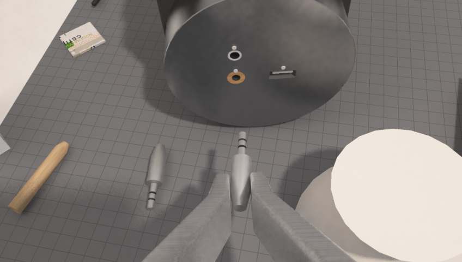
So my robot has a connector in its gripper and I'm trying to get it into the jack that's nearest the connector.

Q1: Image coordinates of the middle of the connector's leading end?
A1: (242, 132)
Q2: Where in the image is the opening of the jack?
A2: (236, 77)
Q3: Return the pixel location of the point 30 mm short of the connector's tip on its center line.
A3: (240, 193)
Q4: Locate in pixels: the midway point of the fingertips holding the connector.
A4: (240, 192)
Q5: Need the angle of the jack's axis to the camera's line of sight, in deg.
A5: 48°
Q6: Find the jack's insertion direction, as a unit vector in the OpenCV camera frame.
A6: [-0.04, -0.81, 0.58]
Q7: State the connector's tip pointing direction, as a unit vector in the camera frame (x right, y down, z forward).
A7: [0.05, -0.78, 0.62]
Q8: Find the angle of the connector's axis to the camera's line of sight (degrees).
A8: 52°
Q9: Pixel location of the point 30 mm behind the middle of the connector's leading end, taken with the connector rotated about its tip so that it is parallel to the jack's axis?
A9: (247, 195)
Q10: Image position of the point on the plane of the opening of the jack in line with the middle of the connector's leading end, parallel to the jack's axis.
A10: (238, 77)
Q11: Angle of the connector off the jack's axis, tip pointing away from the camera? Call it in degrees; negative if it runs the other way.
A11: 3
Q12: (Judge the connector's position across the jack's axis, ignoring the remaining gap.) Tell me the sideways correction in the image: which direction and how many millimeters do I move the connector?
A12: Left, 1.3 mm
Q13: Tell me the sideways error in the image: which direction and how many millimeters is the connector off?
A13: Right, 1.3 mm
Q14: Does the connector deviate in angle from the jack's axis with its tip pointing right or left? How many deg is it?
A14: right, 5°
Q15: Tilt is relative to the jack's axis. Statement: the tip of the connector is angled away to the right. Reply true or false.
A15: true
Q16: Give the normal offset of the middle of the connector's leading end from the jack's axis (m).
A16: 0.0013 m
